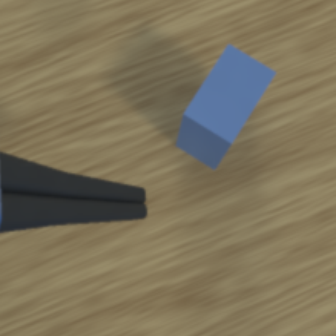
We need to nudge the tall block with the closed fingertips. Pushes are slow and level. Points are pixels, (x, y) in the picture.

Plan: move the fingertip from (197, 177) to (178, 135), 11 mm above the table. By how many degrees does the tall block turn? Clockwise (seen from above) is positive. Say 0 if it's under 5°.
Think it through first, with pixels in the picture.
In the picture, it goes mostly up.
The center of mass is at (221, 112). Projected to the push's height, it's at (215, 125).
The push's line passes left of the center of mass.
Pushing up, left of the center of mass, turns it clockwise.
Answer: 24
